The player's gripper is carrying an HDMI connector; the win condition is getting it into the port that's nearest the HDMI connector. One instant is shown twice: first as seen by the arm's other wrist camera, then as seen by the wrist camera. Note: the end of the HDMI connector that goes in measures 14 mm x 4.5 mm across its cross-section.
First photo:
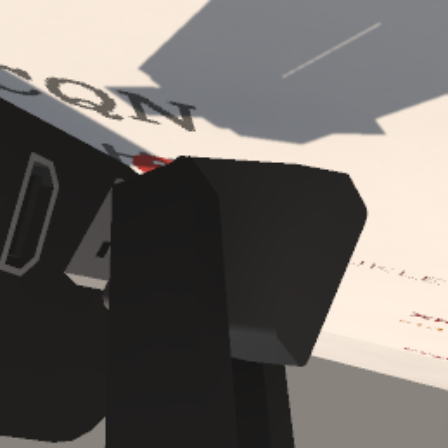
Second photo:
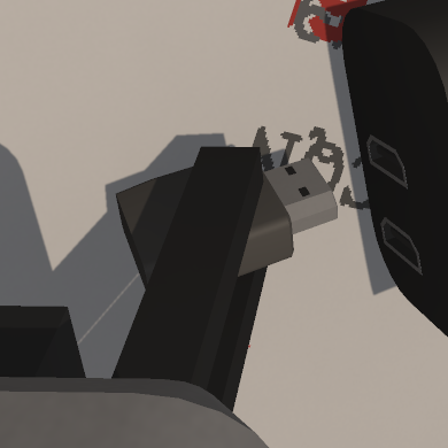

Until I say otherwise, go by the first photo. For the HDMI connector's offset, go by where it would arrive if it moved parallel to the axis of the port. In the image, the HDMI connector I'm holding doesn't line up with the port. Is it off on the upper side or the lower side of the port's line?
lower
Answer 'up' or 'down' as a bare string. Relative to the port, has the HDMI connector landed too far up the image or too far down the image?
down
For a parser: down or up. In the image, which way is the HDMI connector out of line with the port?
down
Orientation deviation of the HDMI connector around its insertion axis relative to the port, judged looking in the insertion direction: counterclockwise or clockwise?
clockwise
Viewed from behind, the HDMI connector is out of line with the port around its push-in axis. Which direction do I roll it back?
Counterclockwise
